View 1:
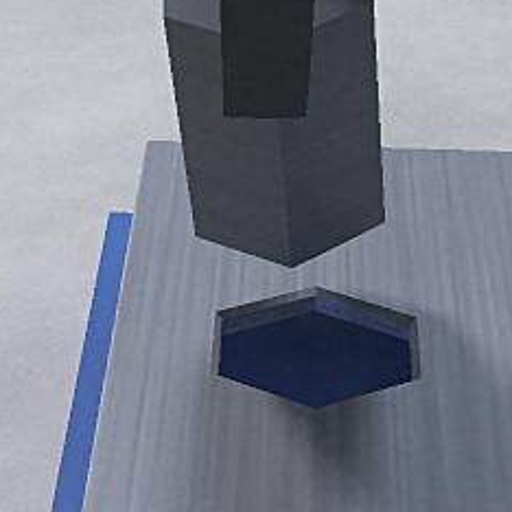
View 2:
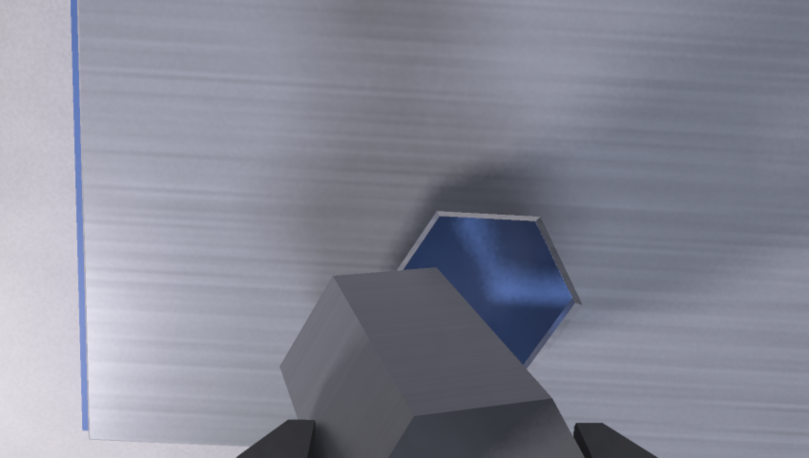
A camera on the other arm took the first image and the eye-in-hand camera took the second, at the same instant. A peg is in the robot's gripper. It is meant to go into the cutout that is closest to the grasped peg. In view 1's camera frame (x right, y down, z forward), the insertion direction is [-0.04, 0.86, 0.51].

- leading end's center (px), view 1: (288, 192)
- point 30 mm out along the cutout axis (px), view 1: (322, 161)
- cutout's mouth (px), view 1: (316, 344)
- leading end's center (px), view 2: (383, 355)
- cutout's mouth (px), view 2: (481, 299)
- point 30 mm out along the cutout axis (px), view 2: (501, 364)
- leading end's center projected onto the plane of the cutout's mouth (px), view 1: (286, 288)
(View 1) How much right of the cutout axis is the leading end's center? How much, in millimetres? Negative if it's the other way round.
-5
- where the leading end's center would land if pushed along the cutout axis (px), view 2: (384, 320)
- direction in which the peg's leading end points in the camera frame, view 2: [-0.28, -0.32, 0.90]
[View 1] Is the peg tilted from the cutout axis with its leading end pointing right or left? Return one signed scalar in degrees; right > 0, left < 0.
5.1
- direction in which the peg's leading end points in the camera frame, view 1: [0.05, 0.68, 0.74]
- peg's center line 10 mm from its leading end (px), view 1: (283, 142)
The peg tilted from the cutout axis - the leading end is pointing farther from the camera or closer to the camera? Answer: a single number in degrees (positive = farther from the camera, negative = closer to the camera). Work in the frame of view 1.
16.5
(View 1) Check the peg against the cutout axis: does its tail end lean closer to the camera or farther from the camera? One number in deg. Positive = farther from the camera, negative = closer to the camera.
-16.5
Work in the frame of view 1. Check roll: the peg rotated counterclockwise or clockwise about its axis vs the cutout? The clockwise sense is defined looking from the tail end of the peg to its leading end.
counterclockwise
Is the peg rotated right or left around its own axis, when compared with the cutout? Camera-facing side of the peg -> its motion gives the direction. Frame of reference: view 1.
right
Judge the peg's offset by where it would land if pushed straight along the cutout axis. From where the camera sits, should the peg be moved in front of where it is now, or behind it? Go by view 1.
in front
